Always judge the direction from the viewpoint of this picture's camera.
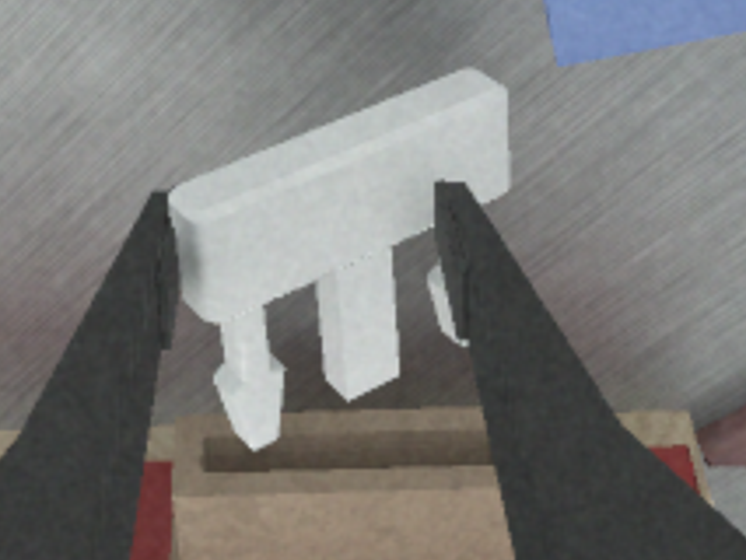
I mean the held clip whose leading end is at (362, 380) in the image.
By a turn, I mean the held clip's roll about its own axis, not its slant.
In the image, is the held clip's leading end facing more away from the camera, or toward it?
away
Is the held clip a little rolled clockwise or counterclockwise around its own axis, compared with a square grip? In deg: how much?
counterclockwise, 32°
